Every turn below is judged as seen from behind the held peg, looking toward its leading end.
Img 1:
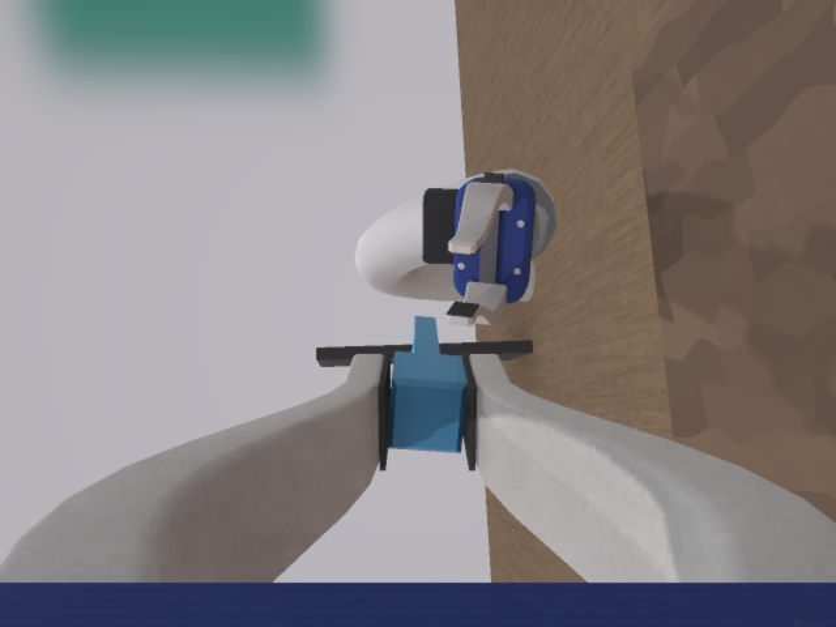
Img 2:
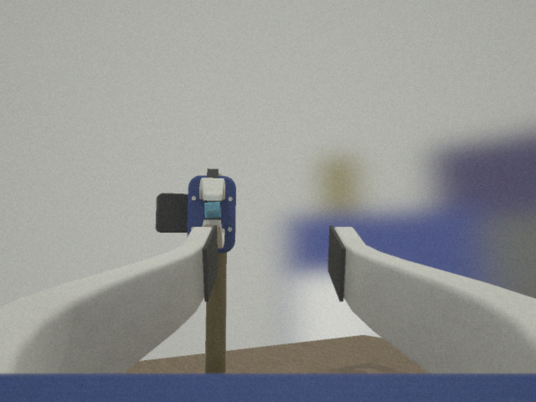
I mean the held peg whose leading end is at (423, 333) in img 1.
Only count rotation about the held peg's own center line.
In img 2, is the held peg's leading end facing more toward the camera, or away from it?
toward
